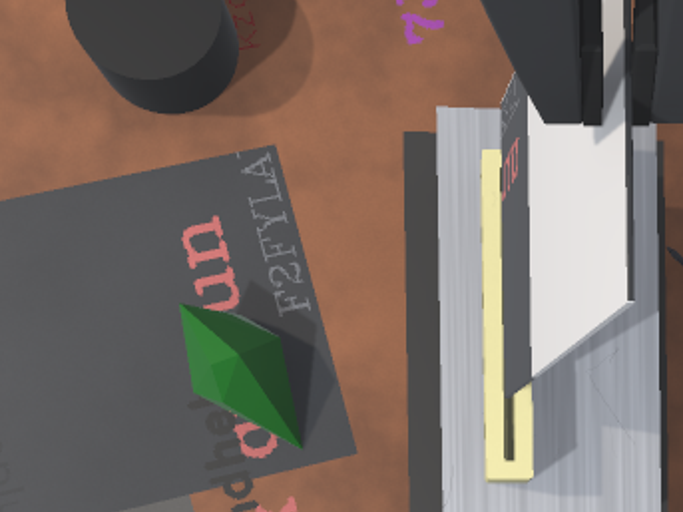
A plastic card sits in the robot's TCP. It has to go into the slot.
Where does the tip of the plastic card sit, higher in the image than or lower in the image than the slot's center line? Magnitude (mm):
Higher, 10.7 mm
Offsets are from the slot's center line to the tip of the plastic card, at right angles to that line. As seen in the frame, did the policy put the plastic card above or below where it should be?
Above
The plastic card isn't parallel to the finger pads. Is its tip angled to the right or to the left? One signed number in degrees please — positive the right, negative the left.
-14
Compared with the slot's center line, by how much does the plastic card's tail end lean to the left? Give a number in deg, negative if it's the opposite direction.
-7
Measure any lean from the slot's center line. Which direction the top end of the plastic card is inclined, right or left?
It is inclined to the right.
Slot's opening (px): (507, 314)
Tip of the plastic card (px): (504, 251)
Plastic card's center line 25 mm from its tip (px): (529, 214)
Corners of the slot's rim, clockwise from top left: (499, 169), (510, 169), (515, 459), (504, 459)
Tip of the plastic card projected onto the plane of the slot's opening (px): (504, 257)
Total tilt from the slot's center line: 7 degrees
